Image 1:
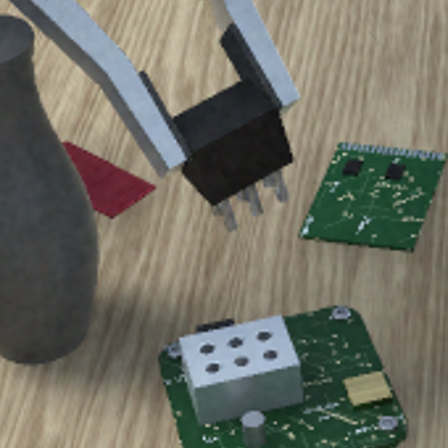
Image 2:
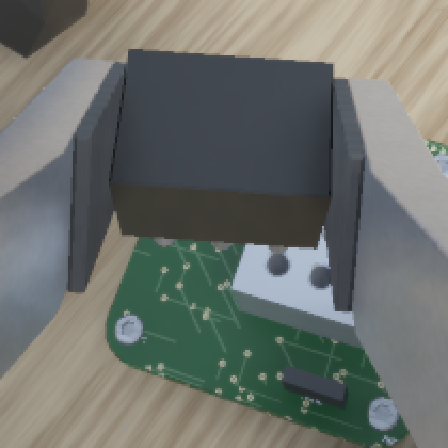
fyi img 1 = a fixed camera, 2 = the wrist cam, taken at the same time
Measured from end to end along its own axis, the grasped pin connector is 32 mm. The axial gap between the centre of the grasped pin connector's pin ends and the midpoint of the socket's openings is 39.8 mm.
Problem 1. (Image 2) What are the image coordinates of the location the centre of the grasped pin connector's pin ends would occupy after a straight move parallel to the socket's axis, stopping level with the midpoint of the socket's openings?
[259, 294]

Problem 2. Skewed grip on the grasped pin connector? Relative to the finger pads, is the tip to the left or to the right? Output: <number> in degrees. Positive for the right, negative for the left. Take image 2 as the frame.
0

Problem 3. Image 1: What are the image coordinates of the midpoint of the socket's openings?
[238, 350]

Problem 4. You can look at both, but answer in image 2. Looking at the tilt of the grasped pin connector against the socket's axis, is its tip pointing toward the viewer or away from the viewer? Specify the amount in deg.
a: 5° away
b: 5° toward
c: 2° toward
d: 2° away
a

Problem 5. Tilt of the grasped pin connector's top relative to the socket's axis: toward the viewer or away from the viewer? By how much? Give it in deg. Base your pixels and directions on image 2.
toward, 5°

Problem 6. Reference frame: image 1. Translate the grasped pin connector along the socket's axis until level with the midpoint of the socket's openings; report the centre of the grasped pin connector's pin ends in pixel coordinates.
[263, 319]

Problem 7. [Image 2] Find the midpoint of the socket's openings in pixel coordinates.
[327, 254]

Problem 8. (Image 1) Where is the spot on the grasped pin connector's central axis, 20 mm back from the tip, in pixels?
[231, 148]

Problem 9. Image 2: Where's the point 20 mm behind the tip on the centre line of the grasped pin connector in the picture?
[224, 158]

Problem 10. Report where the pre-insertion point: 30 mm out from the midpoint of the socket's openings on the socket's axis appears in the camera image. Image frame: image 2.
[312, 189]

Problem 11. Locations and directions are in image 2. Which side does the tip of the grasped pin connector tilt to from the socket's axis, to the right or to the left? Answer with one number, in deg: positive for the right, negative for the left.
-8

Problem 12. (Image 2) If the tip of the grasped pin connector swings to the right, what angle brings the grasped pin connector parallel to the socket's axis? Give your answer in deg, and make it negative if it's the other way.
8

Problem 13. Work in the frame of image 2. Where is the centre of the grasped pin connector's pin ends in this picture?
[223, 211]

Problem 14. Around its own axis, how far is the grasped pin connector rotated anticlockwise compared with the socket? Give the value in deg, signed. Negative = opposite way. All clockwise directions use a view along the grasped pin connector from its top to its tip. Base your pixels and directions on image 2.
15

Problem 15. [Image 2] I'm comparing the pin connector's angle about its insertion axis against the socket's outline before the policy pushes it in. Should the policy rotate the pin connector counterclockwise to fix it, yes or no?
No.

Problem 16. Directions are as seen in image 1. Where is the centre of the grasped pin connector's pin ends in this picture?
[250, 205]

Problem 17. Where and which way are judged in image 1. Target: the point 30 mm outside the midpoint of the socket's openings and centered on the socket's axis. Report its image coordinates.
[228, 264]

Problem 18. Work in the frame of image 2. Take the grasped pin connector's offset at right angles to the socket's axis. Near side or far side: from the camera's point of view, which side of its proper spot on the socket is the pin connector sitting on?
Near side

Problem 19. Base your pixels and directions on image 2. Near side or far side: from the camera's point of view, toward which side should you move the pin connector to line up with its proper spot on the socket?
Far side
